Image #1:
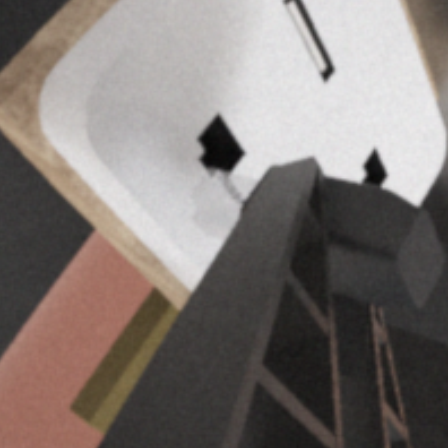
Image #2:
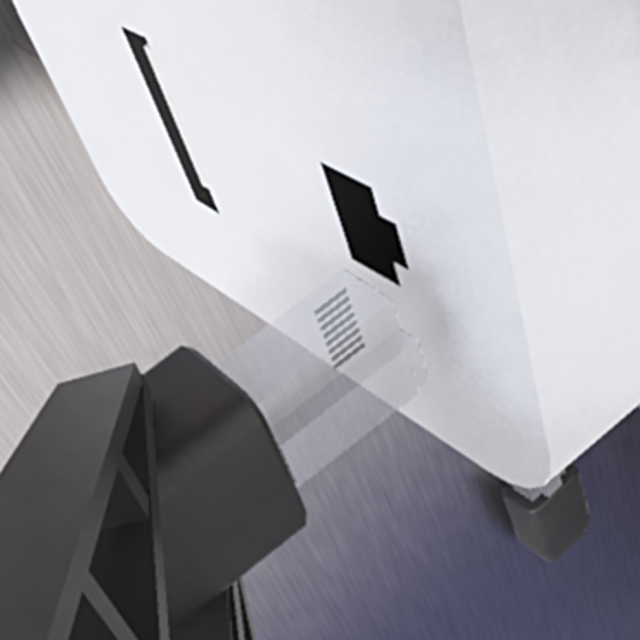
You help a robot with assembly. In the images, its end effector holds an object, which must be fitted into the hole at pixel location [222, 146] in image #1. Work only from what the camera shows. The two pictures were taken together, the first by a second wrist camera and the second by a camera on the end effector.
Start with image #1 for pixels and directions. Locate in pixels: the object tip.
x=213, y=202

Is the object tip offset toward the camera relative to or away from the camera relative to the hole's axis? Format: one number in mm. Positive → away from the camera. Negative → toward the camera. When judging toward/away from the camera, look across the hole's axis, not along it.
-6.1

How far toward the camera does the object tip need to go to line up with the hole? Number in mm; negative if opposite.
-6.1

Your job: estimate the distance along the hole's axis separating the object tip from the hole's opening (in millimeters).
8.0 mm

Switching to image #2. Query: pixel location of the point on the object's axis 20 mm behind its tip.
x=204, y=469

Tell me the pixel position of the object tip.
x=383, y=330

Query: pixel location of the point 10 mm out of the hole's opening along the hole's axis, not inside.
x=281, y=289

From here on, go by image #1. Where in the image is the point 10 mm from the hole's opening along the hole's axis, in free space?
x=258, y=155

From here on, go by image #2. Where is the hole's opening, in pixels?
x=361, y=225

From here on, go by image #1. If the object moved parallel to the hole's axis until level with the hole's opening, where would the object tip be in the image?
x=185, y=192

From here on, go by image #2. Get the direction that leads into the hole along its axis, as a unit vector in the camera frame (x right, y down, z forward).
[0.77, -0.63, 0.11]

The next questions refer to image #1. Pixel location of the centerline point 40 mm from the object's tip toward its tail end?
x=405, y=256

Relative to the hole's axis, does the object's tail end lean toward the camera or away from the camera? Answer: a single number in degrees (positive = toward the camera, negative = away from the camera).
-1.1

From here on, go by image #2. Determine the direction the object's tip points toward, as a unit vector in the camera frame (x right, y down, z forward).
[0.79, -0.61, 0.09]

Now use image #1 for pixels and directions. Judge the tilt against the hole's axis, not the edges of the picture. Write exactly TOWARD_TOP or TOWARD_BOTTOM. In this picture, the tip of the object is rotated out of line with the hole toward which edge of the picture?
TOWARD_BOTTOM

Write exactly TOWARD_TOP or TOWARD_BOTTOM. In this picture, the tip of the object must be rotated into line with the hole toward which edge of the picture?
TOWARD_TOP

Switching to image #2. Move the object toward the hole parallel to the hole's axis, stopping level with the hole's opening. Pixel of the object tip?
x=451, y=274

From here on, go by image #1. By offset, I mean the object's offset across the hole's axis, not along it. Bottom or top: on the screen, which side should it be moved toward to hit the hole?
top

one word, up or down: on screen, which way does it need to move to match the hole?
up

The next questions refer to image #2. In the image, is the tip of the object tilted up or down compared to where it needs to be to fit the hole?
down

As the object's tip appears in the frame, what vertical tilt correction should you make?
Tip tilted up

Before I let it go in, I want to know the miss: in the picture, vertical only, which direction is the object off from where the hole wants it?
Down

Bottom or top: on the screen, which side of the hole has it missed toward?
bottom
